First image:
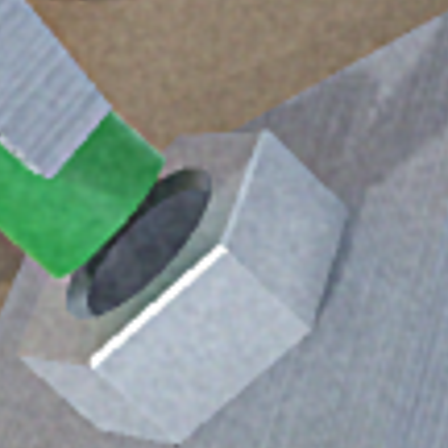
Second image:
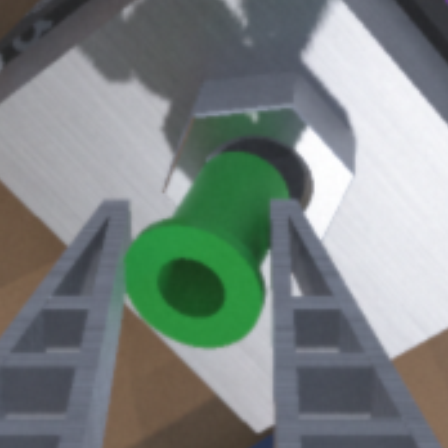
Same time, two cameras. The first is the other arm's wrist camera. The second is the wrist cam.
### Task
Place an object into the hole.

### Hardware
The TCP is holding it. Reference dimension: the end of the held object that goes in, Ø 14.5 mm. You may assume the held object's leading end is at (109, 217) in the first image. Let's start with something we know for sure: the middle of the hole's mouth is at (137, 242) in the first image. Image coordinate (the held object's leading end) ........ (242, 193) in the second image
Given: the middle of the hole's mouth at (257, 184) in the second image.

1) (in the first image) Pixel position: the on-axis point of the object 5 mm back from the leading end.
(67, 180)

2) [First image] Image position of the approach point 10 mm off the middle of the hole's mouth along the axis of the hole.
(58, 168)

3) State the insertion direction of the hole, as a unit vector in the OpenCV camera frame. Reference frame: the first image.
[0.71, 0.65, 0.25]

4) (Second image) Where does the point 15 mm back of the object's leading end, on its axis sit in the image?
(210, 251)

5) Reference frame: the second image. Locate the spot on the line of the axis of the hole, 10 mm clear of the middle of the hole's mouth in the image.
(250, 223)

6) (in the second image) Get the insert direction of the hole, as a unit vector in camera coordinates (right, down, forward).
[0.10, -0.40, 0.91]

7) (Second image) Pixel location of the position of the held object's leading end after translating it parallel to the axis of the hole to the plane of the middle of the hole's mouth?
(244, 183)

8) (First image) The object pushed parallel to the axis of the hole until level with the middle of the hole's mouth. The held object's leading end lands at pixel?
(130, 238)

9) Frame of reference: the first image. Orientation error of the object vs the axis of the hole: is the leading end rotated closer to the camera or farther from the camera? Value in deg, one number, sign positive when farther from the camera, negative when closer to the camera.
-11

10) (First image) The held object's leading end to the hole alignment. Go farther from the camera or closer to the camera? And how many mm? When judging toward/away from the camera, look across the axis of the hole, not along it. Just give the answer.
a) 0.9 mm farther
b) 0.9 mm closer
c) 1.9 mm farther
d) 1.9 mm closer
d

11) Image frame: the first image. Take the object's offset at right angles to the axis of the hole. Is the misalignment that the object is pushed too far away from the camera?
Yes
